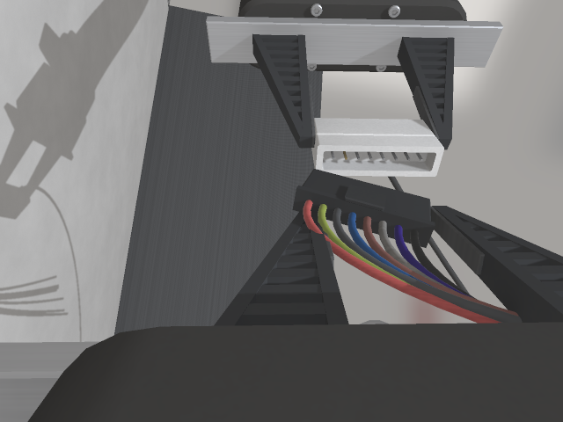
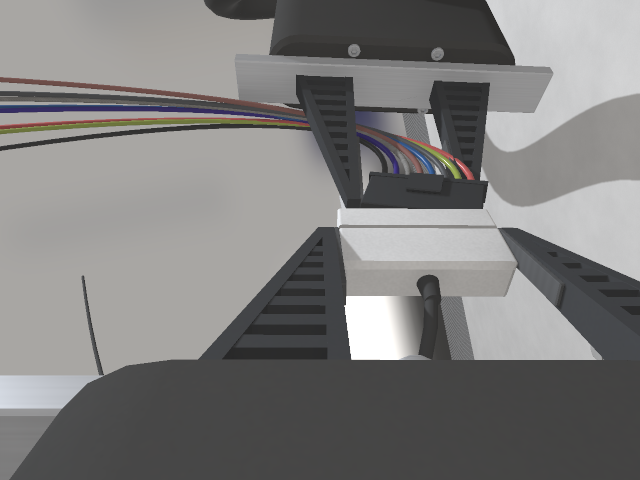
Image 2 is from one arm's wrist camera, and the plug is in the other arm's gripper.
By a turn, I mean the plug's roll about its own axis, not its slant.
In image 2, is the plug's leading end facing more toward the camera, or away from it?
toward
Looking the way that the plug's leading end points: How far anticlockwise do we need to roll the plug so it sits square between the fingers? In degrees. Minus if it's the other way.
+9.3
